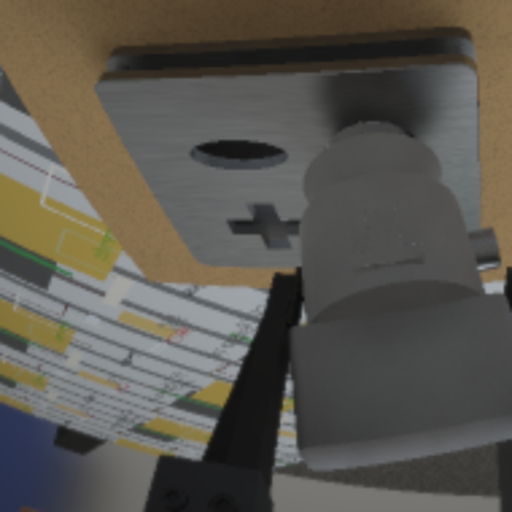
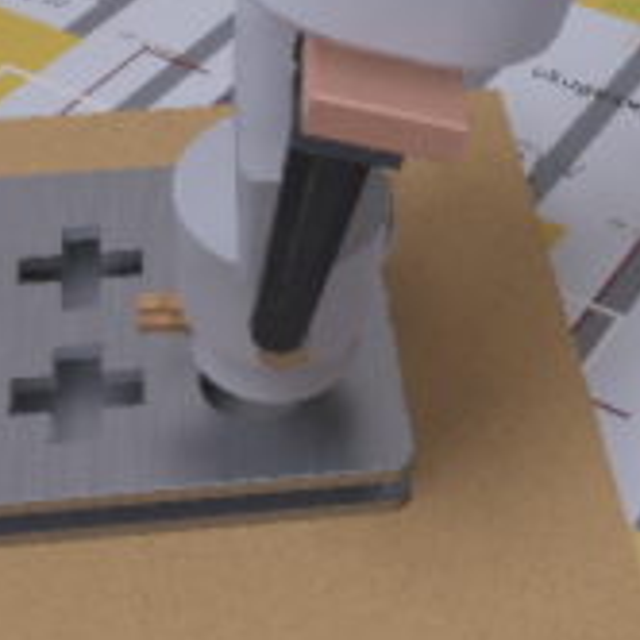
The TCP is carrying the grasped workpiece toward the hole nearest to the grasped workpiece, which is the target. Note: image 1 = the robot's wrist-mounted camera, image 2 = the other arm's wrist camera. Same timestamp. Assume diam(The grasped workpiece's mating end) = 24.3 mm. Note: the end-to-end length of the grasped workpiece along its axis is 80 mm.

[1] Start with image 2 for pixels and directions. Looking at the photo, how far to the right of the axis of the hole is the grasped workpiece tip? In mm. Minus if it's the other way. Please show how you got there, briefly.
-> Tip at [272, 359], hole at [257, 377]
Gap along the axis ≈ 3.7 mm
Pushed straight in, it lands at [273, 371]
Its miss has a component of 16.8 px right
Scale that way ≈ 4.74 px/mm
Offset = 16.8 / 4.74 = 3.5 mm
=> 3.5
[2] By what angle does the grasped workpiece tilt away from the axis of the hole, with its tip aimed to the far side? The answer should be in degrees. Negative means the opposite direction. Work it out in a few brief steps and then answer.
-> If it were straight, the grasped workpiece would be seen about 45° from end-on
It's seen about 35° from end-on
Its back end leans 45 - 35 = 10° to the near side, so its tip points to the far side
=> 10
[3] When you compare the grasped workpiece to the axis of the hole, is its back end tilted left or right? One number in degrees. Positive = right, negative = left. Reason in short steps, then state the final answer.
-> Tip at [272, 359]
50 mm back along its center line: [281, 199]
If it were straight, that would be at [258, 166]
The difference has a component of 20.0 px right
At about 5.54 px/mm, that's 20.0 / 5.54 = 3.6 mm
Its back end leans asin(3.6 / 50) = 4° that way, so its tip points left
=> 4
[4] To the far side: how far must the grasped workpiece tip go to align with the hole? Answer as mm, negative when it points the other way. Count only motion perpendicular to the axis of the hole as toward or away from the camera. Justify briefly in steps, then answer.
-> Image 2: tip at [272, 359], hole at [257, 377]
Image 1: tip at [368, 154], hole at [375, 151]
Let g be the gap along the axis, d the offset away from image 2's camera, and s the offset to the right in image 2
s ≈ 3.5 mm
In image 2 it looks 3.6 mm out along the axis: 0.69 g + 0.72 d - 0.01 s = 3.6
In image 1 it looks -1.9 mm across the axis (right is positive): -0.99 d - 0.15 s = -1.9
Solving: g = 3.8 mm, d = 1.4 mm
=> -1.4
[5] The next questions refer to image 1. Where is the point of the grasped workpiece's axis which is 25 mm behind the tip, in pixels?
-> [381, 228]
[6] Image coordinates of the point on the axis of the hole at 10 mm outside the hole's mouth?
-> [374, 180]
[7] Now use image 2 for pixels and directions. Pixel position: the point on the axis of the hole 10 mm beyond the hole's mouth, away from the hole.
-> [254, 343]
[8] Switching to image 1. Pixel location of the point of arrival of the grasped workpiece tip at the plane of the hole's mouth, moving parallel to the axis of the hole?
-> [368, 143]
